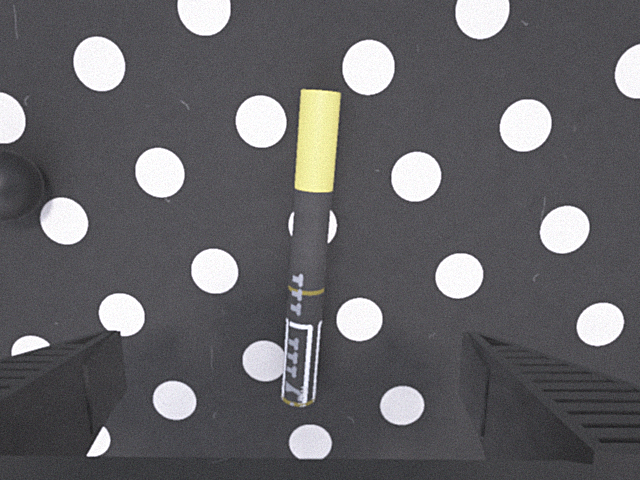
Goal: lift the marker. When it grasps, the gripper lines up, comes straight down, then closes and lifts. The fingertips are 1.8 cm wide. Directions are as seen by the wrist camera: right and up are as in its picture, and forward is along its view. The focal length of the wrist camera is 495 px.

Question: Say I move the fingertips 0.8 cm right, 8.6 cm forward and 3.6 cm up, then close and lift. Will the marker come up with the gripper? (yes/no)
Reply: yes

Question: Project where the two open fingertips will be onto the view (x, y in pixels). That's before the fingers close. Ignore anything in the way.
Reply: (218, 232) and (422, 232)

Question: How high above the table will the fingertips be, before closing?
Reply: 0.6 cm
